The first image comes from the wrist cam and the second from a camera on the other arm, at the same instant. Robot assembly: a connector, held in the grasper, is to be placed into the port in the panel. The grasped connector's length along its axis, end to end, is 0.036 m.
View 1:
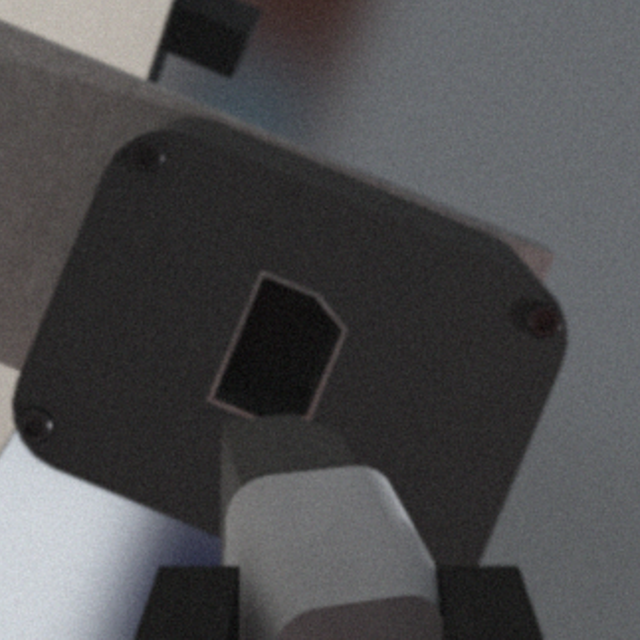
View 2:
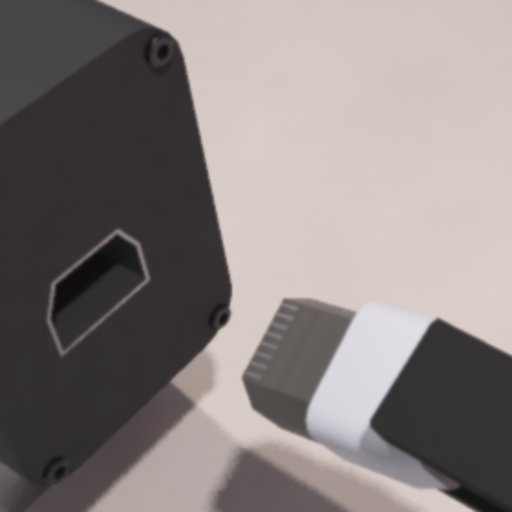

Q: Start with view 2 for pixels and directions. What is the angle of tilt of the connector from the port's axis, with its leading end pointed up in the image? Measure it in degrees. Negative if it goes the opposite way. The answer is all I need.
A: -8
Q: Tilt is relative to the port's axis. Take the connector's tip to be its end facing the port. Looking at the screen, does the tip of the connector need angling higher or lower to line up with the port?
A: Higher
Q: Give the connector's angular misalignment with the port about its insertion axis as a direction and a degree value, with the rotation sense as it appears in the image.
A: anticlockwise 23 deg
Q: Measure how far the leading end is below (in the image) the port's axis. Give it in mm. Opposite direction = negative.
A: -5.6
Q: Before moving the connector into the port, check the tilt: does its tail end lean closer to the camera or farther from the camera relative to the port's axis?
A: Closer
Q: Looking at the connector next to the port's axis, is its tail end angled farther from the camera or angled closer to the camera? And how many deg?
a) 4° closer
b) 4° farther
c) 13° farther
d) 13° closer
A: d
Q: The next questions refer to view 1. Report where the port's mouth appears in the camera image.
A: (281, 355)
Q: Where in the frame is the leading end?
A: (280, 495)
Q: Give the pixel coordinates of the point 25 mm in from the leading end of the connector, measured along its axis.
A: (329, 628)
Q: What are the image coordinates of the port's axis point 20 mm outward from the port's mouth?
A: (273, 396)
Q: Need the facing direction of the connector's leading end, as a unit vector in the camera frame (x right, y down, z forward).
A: [-0.24, -0.11, 0.96]
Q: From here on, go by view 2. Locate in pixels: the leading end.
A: (285, 356)
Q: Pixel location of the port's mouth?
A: (96, 287)
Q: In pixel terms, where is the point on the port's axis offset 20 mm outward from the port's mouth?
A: (181, 336)
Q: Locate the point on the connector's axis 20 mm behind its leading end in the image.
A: (380, 388)
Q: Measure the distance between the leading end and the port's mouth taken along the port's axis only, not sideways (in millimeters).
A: 39.5 mm
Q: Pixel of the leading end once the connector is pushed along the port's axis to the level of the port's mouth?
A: (108, 257)
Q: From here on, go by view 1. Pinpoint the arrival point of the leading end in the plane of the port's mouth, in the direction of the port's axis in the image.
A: (294, 389)
